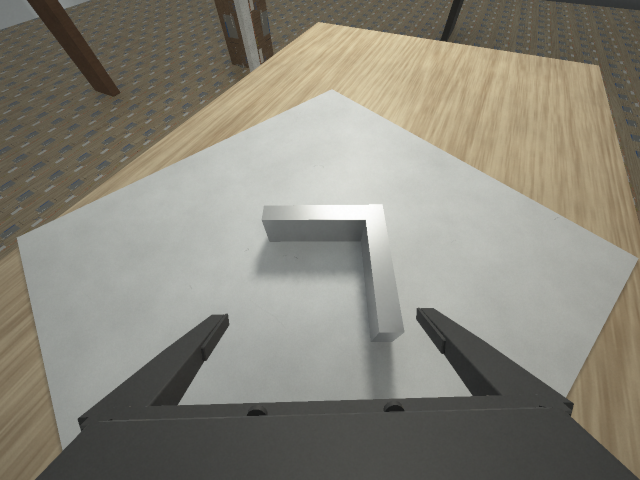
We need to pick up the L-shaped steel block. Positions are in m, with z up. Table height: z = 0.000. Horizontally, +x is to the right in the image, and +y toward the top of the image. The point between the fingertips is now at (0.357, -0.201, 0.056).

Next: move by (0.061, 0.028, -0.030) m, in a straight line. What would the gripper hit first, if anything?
Nothing
